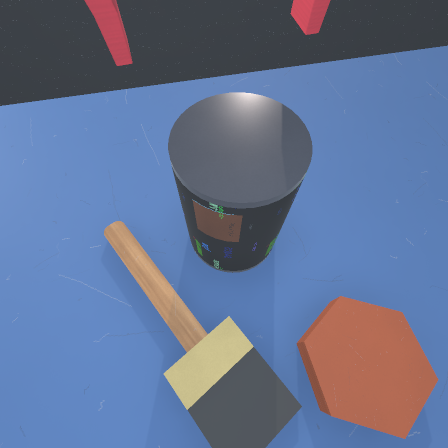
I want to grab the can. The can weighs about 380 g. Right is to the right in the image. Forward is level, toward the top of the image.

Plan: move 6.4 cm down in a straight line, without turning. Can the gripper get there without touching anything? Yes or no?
Yes
